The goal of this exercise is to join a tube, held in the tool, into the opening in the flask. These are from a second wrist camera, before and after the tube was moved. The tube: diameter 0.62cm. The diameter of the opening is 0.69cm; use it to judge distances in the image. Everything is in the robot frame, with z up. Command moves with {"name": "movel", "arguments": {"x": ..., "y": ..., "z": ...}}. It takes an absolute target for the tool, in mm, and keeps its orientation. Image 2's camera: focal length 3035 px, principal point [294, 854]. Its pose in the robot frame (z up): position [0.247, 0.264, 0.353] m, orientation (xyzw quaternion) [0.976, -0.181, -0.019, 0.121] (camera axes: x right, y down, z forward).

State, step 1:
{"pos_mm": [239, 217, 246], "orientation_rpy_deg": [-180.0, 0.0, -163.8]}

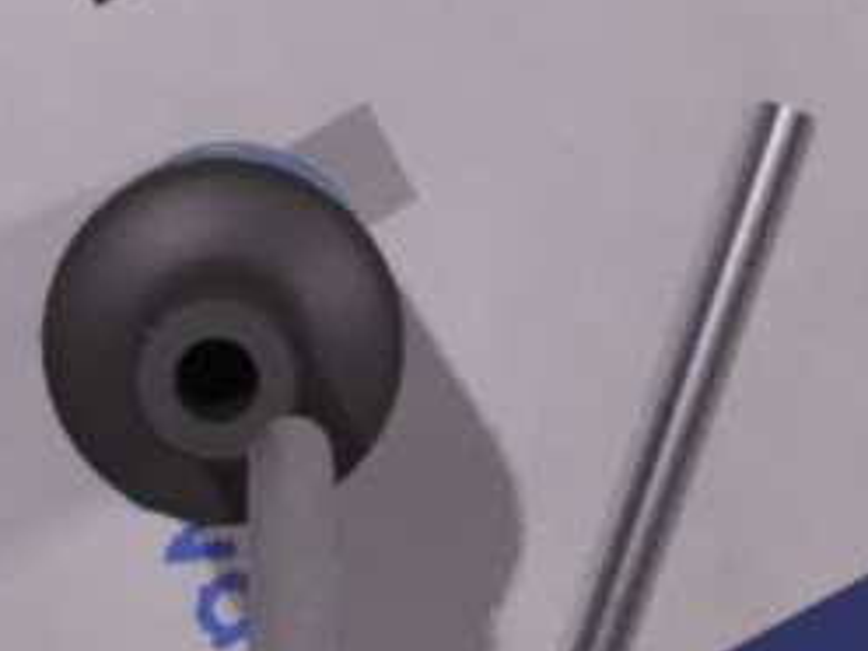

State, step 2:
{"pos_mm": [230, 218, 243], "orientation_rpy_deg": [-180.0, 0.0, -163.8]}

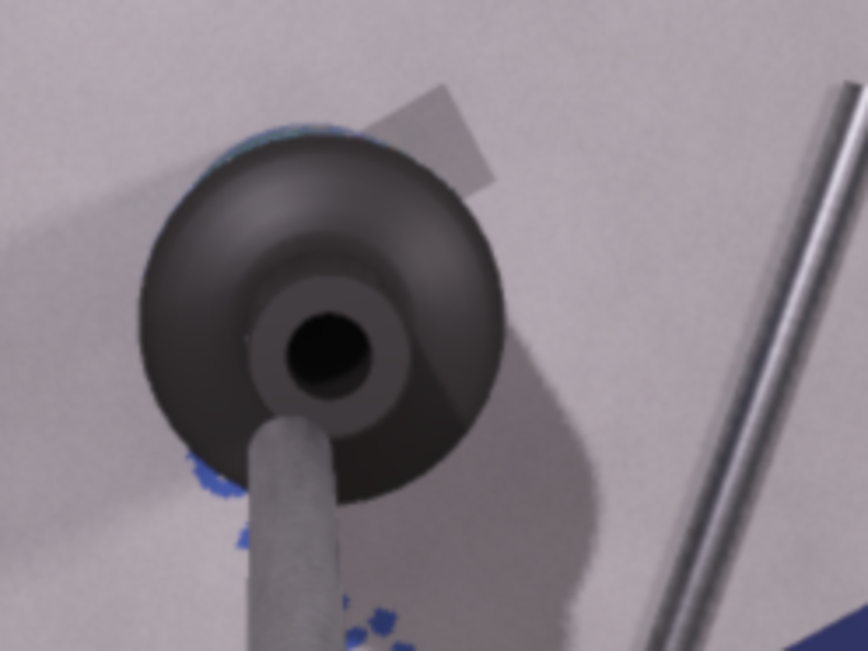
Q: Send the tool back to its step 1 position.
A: {"name": "movel", "arguments": {"x": 239, "y": 217, "z": 246}}
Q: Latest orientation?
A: [-180.0, 0.0, -163.8]
